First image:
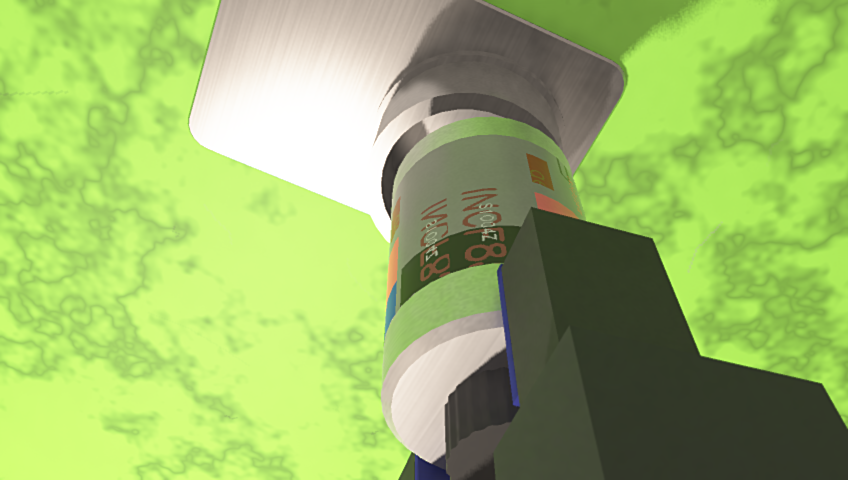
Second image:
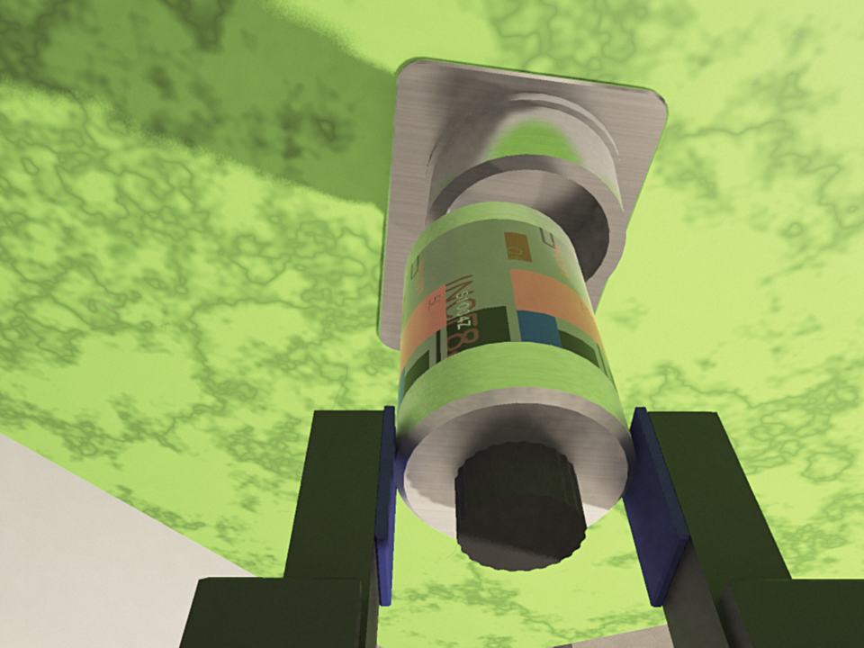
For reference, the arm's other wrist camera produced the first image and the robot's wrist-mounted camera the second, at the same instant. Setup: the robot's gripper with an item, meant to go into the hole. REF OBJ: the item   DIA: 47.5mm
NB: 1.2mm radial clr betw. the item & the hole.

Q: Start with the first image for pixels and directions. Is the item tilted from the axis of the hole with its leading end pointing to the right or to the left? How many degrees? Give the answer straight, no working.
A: Left, 4.4°
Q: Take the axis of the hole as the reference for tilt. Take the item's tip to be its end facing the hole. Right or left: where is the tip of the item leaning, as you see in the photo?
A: left
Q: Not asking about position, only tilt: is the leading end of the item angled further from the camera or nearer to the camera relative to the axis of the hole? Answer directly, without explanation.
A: Nearer
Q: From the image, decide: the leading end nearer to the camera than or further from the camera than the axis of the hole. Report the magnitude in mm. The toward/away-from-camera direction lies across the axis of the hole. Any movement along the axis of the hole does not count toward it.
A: Nearer, 8.6 mm
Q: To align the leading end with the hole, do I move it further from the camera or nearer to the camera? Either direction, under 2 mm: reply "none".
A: Further
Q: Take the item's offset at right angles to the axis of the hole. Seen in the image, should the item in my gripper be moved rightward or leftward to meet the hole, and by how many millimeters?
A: Leftward, 4.8 mm
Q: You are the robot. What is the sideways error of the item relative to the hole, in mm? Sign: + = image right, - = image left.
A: +4.8 mm
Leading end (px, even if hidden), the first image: [482, 193]
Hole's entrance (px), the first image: [465, 190]
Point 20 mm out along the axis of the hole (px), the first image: [463, 224]
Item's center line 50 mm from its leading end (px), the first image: [498, 326]
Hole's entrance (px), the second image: [523, 242]
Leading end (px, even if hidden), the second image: [490, 274]
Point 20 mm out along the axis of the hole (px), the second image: [524, 287]
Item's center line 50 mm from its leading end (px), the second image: [505, 402]
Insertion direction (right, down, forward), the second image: [0.08, -0.69, 0.72]
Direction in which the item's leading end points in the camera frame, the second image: [0.00, -0.61, 0.79]
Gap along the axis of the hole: 17.7 mm
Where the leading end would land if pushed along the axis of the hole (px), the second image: [491, 235]
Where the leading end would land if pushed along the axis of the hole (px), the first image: [482, 164]
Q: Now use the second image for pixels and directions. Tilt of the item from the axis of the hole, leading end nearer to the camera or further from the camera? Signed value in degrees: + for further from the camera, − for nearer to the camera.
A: 5.7
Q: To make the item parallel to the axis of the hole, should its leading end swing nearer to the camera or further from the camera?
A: Nearer
